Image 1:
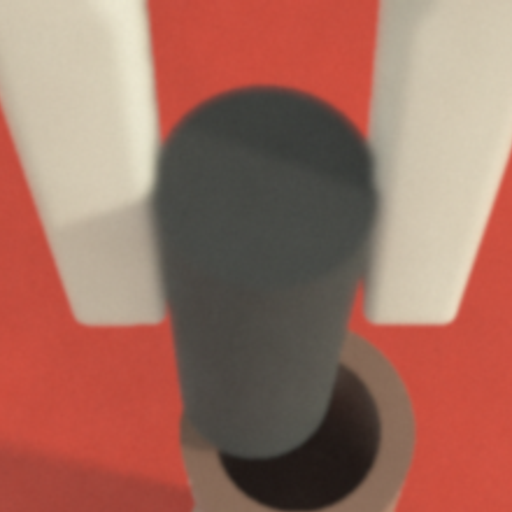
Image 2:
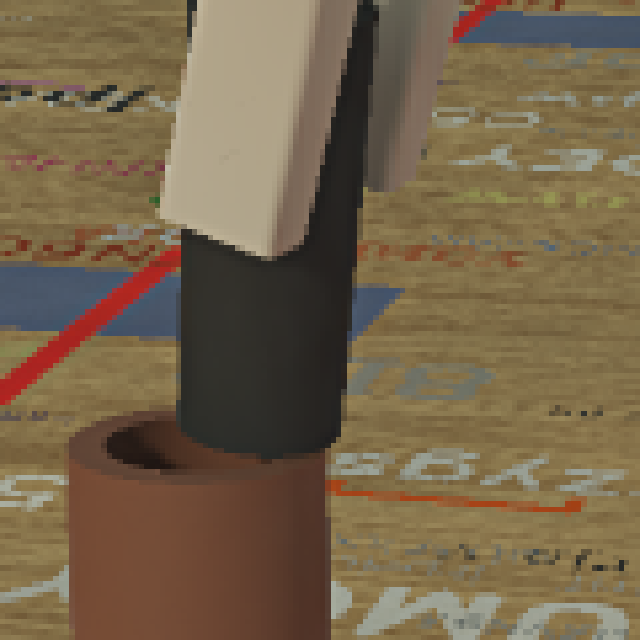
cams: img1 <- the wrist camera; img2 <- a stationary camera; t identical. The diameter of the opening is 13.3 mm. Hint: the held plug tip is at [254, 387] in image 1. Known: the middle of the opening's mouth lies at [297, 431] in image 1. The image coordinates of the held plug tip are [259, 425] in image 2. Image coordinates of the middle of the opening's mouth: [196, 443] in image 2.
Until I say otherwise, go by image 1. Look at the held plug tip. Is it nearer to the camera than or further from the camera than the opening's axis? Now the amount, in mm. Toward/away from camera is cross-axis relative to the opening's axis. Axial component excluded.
3.4 mm further

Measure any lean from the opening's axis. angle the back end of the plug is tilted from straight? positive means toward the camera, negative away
-6°

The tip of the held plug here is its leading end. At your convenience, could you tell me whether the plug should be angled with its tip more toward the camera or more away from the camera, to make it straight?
Away

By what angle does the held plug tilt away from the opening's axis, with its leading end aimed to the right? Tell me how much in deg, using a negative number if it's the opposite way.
-2

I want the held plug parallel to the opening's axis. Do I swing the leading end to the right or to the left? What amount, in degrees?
2° right

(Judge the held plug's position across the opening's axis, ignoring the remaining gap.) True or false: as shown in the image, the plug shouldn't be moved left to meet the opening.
True

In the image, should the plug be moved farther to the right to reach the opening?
Yes
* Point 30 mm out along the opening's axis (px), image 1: [302, 301]
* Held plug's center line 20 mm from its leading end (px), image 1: [261, 272]
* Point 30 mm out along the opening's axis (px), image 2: [186, 29]
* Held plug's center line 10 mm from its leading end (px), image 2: [266, 293]
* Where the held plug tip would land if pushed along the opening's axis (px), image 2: [259, 436]
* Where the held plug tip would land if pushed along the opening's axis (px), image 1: [254, 390]
